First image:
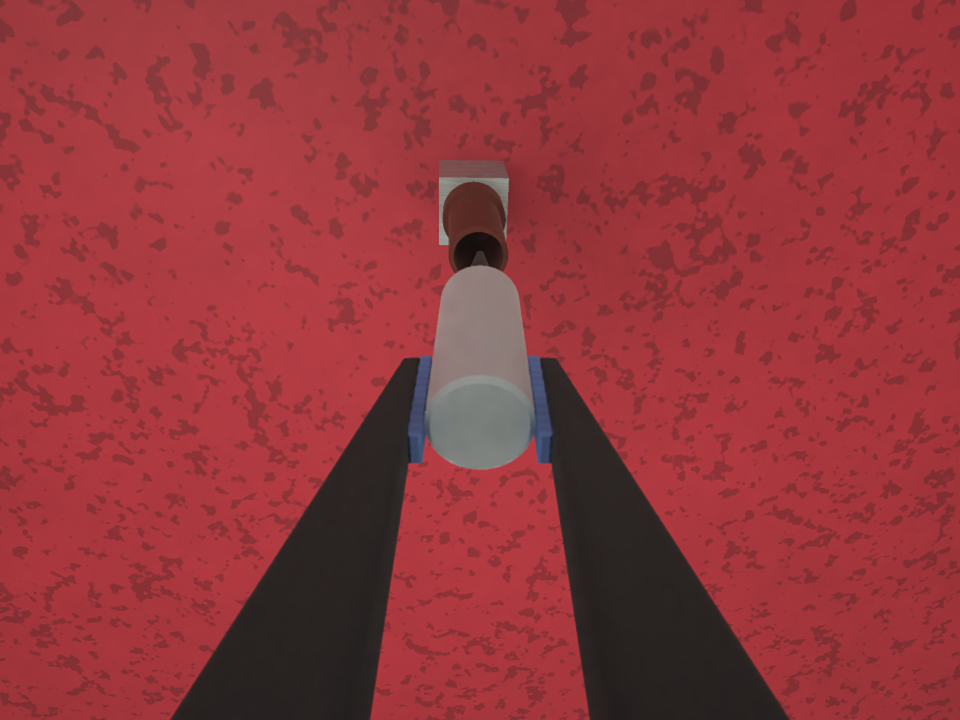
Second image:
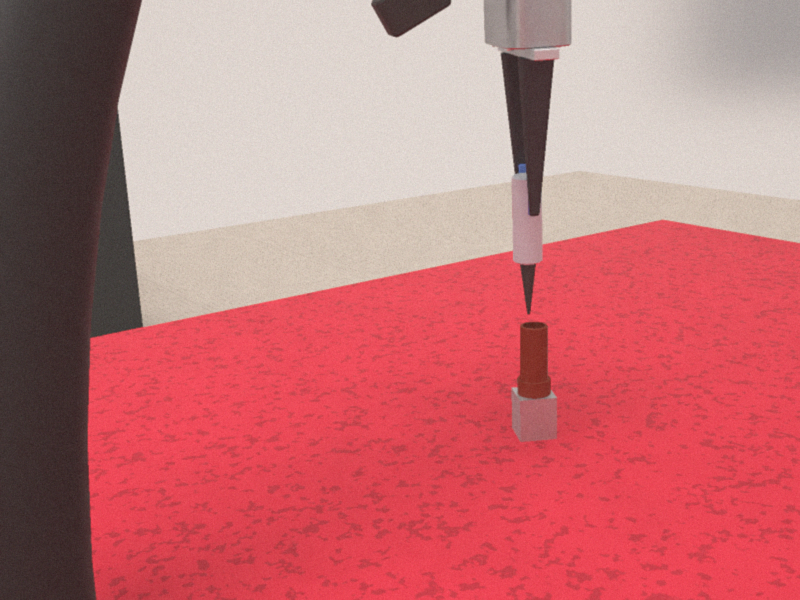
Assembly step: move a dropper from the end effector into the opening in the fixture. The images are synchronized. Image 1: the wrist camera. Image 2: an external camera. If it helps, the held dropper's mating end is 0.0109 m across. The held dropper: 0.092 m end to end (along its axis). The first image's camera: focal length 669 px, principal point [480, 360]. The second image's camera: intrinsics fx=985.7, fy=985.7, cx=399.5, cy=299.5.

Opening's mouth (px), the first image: [478, 256]
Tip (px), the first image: [480, 254]
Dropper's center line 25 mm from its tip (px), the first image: [480, 285]
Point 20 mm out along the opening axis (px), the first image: [481, 280]
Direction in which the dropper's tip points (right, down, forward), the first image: [0.00, -0.46, 0.89]
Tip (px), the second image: [528, 313]
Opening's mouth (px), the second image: [533, 325]
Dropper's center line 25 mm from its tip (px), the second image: [528, 277]
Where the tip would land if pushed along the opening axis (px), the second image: [528, 325]
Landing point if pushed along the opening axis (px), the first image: [478, 245]
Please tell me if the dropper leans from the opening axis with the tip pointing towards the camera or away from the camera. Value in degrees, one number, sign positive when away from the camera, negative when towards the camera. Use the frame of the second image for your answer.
2.7
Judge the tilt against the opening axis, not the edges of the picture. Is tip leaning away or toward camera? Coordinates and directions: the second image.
away
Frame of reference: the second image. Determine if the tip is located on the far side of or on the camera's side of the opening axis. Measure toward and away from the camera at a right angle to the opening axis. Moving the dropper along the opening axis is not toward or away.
Camera's side
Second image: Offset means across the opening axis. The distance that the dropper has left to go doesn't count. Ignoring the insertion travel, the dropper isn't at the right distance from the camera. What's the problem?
It's too close to the camera.
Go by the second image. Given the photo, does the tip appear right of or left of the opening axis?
Left
